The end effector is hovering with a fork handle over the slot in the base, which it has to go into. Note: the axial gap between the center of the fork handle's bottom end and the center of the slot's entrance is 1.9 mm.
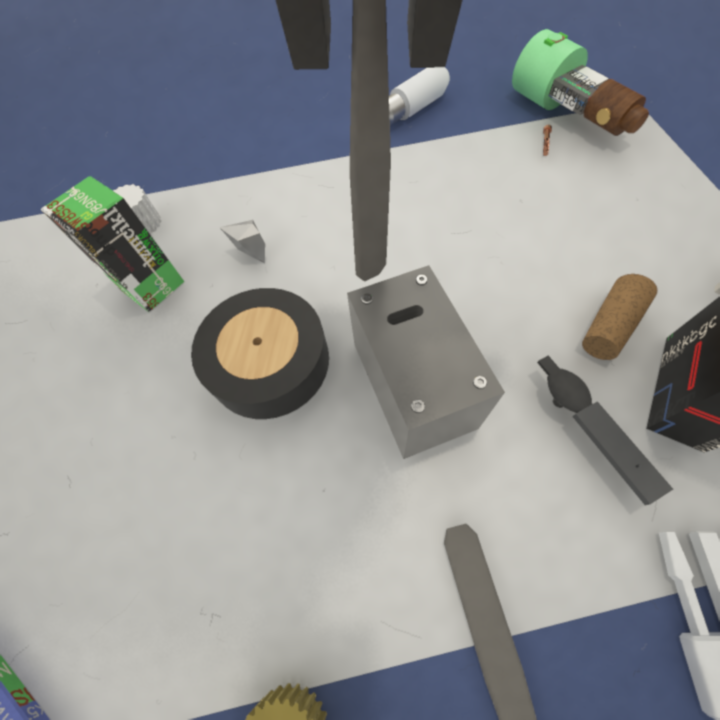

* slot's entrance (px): (405,314)
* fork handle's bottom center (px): (371,275)
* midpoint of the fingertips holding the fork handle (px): (369,44)
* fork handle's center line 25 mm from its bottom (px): (370,219)
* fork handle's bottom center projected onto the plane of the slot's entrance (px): (371,279)
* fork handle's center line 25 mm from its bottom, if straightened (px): (368,220)
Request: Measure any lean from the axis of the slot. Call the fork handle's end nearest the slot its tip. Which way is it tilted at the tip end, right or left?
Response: left
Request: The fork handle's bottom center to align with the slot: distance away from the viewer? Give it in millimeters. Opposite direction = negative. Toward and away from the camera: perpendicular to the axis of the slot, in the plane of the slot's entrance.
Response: -14.9
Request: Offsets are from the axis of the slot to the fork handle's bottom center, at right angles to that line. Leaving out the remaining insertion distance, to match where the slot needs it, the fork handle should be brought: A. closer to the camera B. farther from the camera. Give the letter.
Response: A
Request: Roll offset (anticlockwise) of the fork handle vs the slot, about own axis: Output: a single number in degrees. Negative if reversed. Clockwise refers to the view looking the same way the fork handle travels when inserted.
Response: 10
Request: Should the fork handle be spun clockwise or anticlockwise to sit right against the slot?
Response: clockwise
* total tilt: 2°
